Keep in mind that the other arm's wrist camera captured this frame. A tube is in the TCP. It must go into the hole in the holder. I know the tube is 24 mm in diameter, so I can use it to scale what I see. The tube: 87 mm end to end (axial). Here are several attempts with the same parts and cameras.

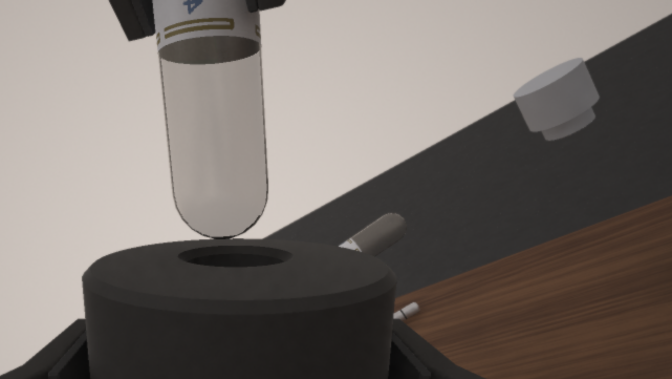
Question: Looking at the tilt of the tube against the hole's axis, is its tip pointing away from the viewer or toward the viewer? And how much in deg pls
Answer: Toward, 1.2°

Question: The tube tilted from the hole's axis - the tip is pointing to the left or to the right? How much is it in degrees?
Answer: Right, 4.0°

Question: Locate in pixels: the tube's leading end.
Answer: [224, 238]

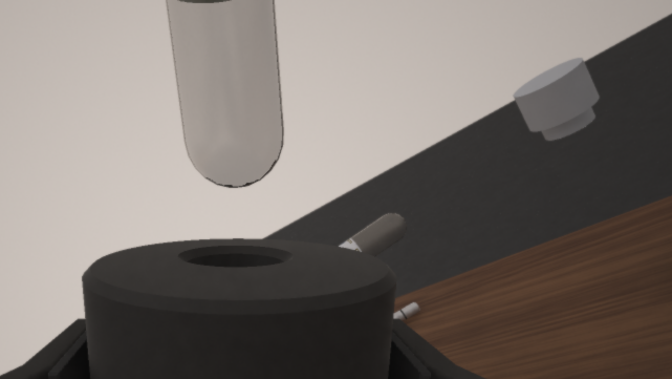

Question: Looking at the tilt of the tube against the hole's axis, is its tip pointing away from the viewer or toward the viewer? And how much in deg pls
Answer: Away, 1.9°

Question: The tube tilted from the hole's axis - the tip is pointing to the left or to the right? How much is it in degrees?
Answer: Right, 6.1°

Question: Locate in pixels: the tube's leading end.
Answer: [239, 186]

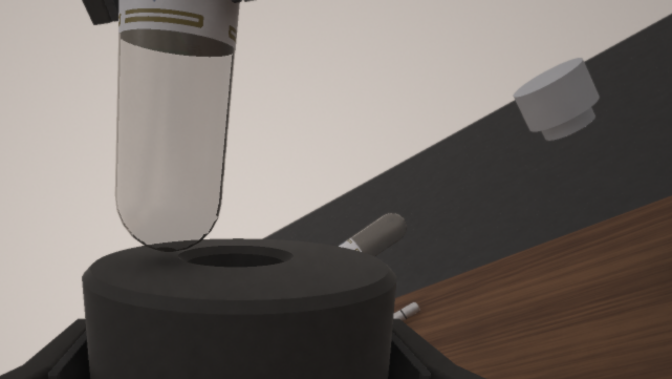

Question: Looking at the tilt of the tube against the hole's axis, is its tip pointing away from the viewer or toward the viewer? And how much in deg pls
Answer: Away, 2.8°

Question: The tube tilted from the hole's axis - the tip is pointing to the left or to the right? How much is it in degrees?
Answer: Left, 5.5°

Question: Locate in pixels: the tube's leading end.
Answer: [166, 249]

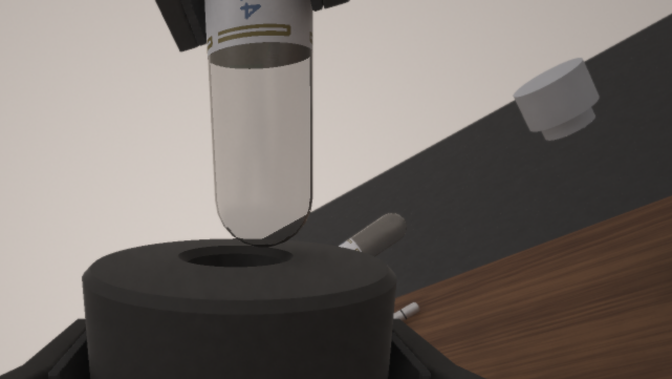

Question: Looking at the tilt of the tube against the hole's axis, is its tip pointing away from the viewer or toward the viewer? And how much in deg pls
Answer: Toward, 1.0°

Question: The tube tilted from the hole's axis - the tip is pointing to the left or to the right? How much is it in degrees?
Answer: Right, 2.3°

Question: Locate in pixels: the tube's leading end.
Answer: [264, 245]
